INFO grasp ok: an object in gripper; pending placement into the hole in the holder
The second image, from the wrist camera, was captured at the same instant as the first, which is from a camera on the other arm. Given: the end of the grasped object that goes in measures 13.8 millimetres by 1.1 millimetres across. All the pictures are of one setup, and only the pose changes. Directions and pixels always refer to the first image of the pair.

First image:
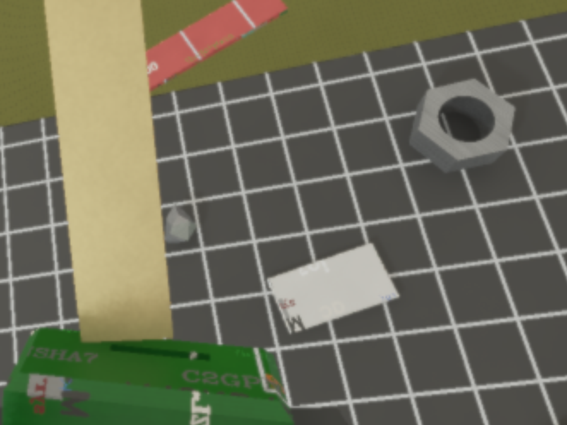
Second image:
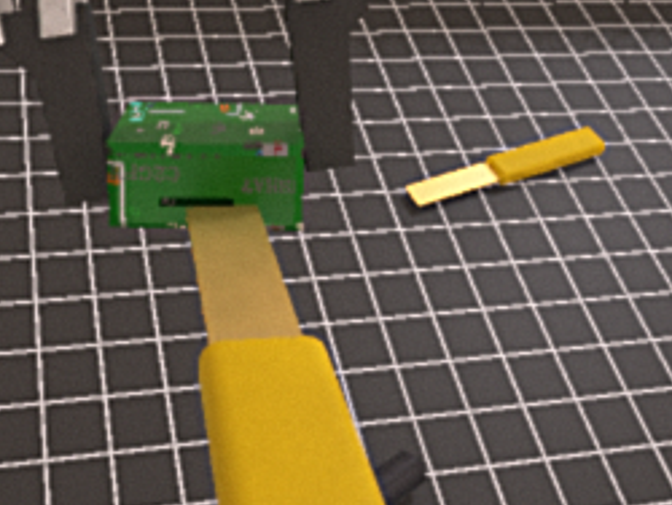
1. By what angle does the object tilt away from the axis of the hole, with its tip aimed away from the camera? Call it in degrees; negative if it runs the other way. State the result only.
-5

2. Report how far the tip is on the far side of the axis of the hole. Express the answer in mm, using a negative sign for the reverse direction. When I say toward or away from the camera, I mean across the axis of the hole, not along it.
0.8

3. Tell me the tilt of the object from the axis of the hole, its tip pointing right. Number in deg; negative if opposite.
8

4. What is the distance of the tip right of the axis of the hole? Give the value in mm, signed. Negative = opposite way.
-4.9

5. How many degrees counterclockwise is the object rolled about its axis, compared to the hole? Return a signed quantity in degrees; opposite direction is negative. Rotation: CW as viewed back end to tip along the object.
0
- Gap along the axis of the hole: 1.2 mm

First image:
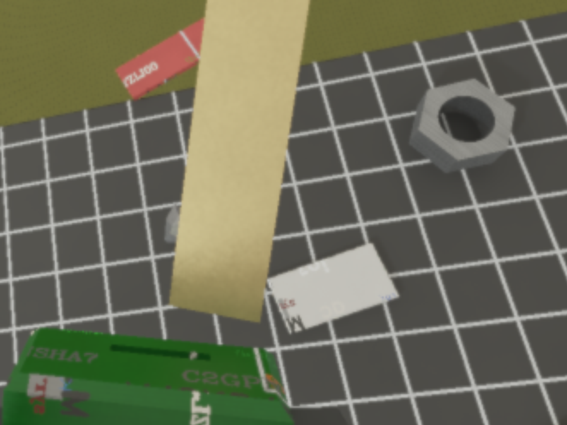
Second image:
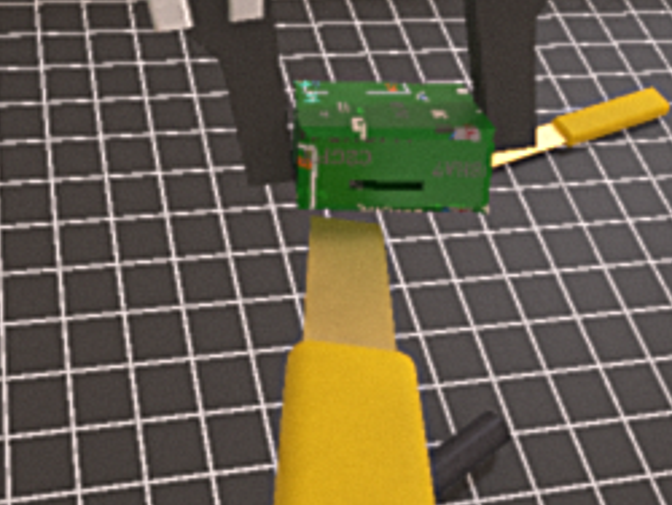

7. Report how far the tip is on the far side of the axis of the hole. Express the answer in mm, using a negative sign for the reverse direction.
6.3

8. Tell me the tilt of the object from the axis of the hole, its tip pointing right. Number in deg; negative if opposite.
-4

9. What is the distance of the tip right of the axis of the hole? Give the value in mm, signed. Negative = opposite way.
7.6

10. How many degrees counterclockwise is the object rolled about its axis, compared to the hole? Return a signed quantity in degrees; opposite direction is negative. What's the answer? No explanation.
-5
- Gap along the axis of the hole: 4.2 mm

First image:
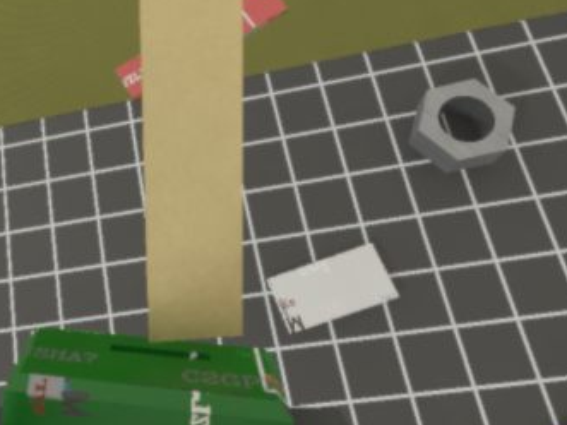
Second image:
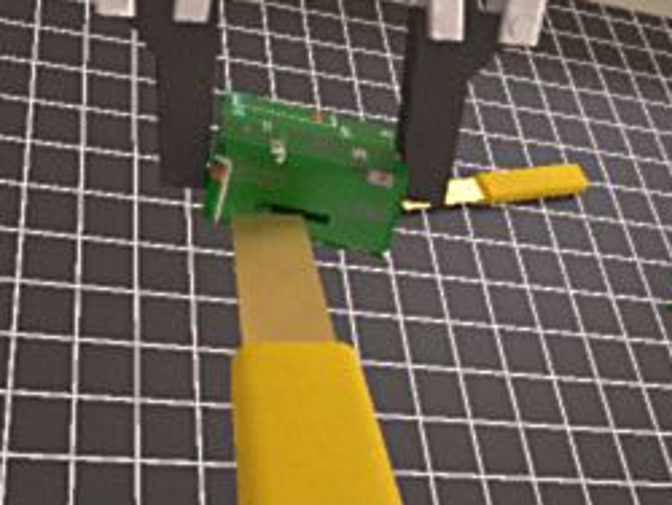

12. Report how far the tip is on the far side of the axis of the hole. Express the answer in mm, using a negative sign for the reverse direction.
1.1

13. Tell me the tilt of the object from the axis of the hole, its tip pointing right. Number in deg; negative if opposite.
4

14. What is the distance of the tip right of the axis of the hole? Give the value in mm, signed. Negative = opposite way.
5.1

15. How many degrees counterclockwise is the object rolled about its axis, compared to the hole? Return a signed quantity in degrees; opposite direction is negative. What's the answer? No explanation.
12
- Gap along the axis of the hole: 2.3 mm

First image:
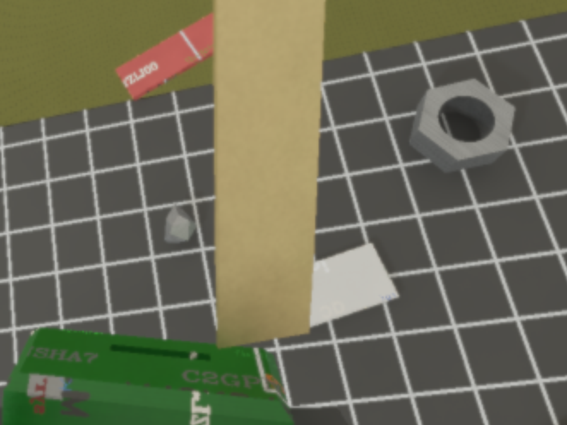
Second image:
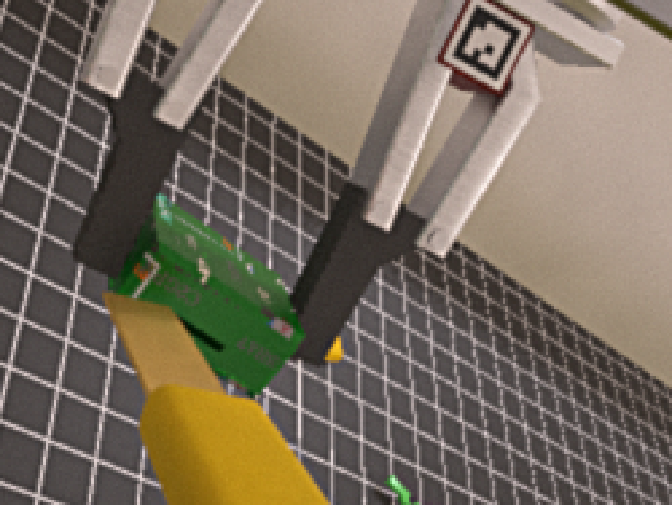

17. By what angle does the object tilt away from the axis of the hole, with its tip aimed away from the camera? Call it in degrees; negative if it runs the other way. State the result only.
9

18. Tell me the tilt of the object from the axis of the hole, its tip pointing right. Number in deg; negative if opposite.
4

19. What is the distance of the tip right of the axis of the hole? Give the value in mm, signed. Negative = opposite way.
14.5

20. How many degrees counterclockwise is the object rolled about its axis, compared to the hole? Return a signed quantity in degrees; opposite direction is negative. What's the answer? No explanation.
18
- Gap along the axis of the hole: 3.6 mm
